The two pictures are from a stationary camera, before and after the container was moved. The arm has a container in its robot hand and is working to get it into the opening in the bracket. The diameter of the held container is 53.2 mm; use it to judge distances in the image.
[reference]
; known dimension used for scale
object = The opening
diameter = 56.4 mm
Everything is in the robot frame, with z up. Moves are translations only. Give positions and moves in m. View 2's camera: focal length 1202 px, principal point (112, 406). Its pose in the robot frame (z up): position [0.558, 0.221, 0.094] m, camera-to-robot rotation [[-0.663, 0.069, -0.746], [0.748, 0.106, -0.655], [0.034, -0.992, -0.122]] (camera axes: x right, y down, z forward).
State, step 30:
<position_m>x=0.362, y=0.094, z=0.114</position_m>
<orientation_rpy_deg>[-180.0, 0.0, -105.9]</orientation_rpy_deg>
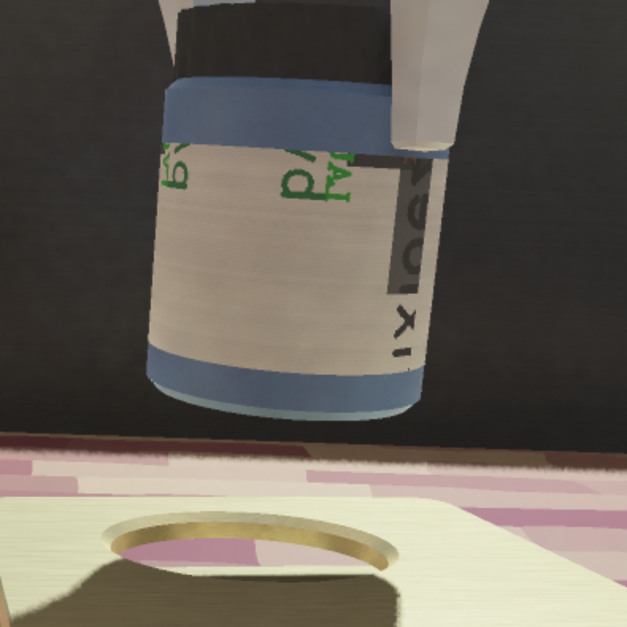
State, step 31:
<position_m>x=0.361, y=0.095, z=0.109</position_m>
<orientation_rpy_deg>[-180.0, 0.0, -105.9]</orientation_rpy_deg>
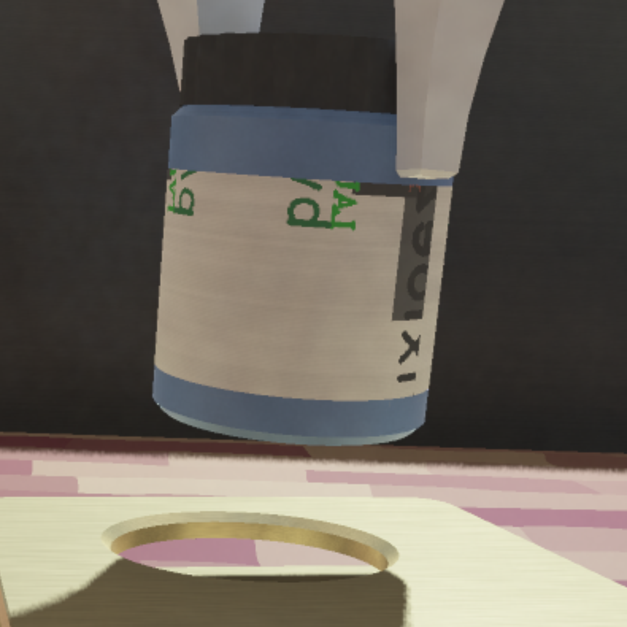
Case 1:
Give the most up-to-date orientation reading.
[-180.0, 0.0, -105.9]

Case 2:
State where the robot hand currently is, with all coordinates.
x=0.361, y=0.095, z=0.109

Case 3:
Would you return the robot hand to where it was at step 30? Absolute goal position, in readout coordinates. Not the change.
x=0.362, y=0.094, z=0.114
